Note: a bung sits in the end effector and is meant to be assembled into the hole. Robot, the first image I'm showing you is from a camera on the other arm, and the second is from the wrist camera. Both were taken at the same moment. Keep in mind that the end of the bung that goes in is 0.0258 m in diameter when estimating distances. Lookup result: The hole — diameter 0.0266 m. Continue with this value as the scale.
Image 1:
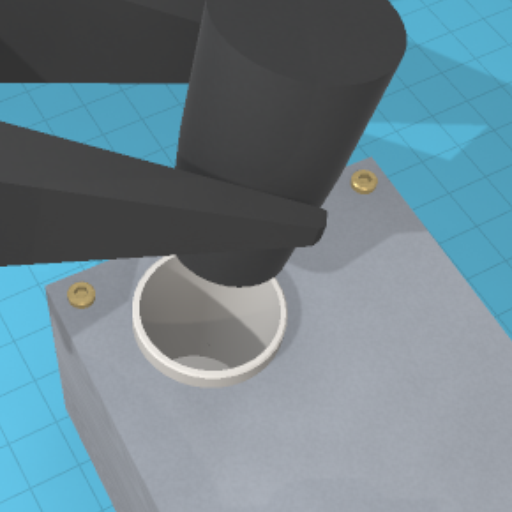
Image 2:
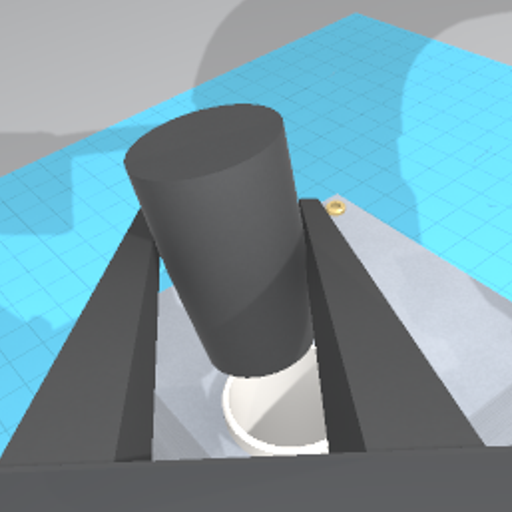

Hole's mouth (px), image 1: (209, 308)
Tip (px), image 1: (228, 238)
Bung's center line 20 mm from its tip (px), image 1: (259, 151)
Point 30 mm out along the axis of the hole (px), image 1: (224, 208)
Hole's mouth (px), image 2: (291, 393)
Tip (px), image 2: (260, 339)
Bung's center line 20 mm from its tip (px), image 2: (236, 256)
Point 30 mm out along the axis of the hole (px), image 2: (281, 288)
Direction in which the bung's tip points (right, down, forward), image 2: [0.24, 0.82, 0.52]
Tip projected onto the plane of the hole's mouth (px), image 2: (267, 389)
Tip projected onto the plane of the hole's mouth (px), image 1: (220, 286)

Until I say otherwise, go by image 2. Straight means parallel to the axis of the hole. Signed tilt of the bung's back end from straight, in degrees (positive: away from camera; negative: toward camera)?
+8°

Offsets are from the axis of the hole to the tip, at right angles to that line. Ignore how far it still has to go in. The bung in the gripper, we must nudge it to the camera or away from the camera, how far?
To the camera, 1.5 mm.

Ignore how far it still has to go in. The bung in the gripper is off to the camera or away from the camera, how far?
Away from the camera, 1.5 mm.

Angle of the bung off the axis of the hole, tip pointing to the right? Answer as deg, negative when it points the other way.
+7

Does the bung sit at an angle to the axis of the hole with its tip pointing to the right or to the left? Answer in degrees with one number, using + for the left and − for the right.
-7

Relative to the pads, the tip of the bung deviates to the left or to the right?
Right

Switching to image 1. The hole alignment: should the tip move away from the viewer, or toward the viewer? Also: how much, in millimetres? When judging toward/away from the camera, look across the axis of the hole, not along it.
5.0 mm toward
